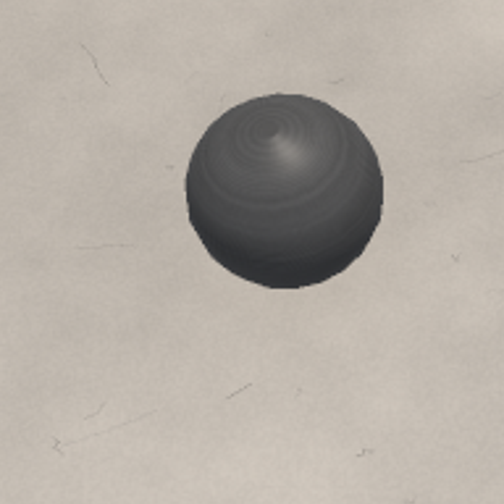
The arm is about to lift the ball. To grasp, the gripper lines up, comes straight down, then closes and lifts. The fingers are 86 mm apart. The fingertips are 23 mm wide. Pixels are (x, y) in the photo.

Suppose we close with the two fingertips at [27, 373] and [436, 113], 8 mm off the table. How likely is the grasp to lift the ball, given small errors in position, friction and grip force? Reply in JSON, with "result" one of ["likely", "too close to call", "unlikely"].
{"result": "likely"}
